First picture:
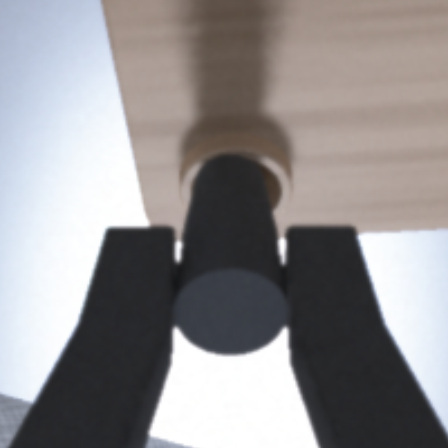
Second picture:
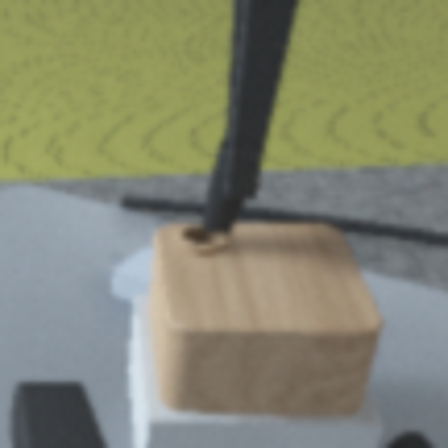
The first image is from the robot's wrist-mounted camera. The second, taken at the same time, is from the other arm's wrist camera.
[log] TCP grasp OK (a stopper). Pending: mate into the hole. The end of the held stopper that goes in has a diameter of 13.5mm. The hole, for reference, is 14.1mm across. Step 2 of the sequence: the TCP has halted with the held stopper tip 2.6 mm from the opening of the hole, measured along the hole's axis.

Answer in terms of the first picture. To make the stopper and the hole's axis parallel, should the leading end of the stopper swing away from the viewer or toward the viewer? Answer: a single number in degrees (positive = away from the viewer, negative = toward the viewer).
-9
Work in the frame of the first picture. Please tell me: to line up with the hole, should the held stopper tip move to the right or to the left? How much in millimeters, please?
right, 0.9 mm
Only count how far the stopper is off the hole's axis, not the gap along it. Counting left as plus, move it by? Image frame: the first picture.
-0.9 mm
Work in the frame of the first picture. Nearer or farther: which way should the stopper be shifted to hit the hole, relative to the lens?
Farther
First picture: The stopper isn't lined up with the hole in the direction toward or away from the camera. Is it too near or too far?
Too near
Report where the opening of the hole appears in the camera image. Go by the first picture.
(235, 192)
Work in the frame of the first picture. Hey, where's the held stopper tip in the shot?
(229, 184)
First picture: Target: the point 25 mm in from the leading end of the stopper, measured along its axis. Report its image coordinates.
(230, 291)
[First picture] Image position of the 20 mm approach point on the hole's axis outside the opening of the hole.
(237, 290)
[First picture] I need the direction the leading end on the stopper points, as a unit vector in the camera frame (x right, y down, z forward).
[0.00, -0.58, 0.81]
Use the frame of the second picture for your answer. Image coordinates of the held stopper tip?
(216, 226)
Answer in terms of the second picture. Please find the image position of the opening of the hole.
(203, 234)
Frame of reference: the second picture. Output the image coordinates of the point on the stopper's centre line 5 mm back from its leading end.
(220, 213)
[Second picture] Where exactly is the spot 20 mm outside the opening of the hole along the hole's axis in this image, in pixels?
(209, 180)
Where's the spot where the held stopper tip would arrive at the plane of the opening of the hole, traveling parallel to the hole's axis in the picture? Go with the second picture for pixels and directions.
(215, 233)
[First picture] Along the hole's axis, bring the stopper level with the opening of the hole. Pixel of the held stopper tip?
(229, 172)
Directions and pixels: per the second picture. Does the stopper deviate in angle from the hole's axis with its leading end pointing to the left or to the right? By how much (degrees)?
left, 9 deg
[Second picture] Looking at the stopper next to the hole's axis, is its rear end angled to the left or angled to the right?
right
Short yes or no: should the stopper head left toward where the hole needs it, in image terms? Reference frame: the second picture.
Yes
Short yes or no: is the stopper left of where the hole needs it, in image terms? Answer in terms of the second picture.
No
